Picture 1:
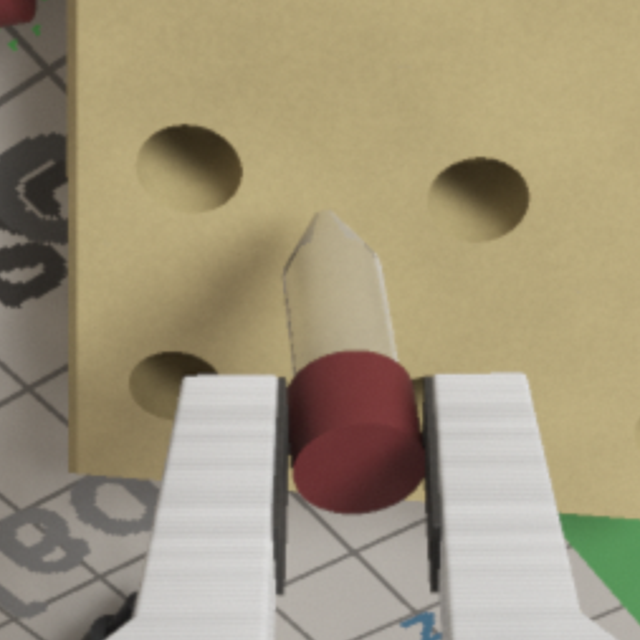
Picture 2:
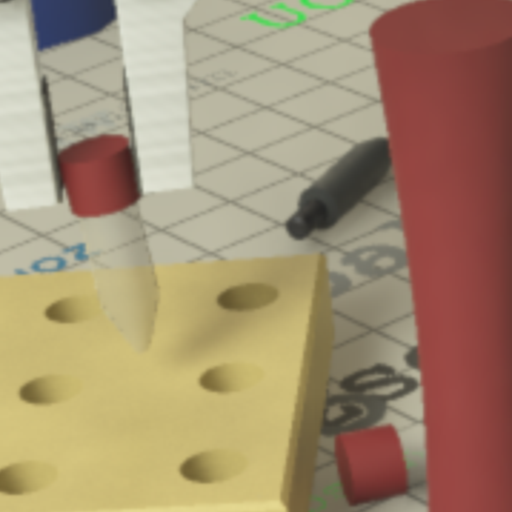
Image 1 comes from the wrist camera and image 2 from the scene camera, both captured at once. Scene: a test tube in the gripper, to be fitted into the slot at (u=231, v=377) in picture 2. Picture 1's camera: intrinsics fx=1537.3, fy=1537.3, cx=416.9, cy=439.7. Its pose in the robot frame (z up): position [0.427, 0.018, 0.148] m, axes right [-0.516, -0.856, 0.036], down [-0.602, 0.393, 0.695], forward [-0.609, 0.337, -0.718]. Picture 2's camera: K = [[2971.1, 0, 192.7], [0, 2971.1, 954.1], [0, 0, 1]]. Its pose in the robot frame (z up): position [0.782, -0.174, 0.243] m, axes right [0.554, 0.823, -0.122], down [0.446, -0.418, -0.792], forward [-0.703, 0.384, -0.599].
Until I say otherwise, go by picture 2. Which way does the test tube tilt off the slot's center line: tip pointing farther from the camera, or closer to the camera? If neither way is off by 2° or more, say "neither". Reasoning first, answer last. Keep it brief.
Tip at (142, 349)
30 mm back along its center line: (104, 196)
If it were straight, that would be at (120, 196)
The difference has a component of 3.6 px farther from the camera
At about 2.2 px/mm, that's 3.6 / 2.2 = 1.6 mm
Its rear end leans asin(1.6 / 30) = 3° that way, so its tip points closer to the camera
Answer: closer
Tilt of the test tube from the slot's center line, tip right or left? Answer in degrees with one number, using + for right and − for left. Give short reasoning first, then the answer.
Tip at (142, 349)
30 mm back along its center line: (104, 196)
If it were straight, that would be at (120, 196)
The difference has a component of 15.8 px left
At about 5.58 px/mm, that's 15.8 / 5.58 = 2.8 mm
Its rear end leans asin(2.8 / 30) = 5° that way, so its tip points right
Answer: 5
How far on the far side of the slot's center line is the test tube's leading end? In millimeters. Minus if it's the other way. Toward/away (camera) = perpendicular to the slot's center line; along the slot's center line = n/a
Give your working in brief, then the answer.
Picture 2: tip at (142, 349), slot at (231, 377)
Picture 1: tip at (324, 219), slot at (189, 169)
Let g be the gap along the axis, d the offset away from picture 2's camera, and s the offset to the right in picture 2
s ≈ -15.6 mm
In picture 2 it looks 7.1 mm out along the axis: 0.9 g + 0.44 d + 0.01 s = 7.1
In picture 1 it looks 3.2 mm out along the axis: 0.57 g + 0.8 d + 0.18 s = 3.2
Solving: g = 6.7 mm, d = 2.7 mm
Answer: 2.7
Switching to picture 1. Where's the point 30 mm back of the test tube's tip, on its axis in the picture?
(351, 405)
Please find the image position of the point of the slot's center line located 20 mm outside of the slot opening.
(176, 276)
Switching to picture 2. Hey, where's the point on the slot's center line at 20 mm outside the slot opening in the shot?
(218, 277)
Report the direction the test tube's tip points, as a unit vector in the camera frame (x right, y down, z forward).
[0.22, 0.81, 0.55]
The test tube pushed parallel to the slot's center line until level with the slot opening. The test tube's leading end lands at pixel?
(147, 382)
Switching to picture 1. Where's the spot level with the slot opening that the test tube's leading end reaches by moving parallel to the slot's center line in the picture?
(324, 185)
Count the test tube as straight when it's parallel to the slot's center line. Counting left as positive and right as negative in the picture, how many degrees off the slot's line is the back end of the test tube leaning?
-6°
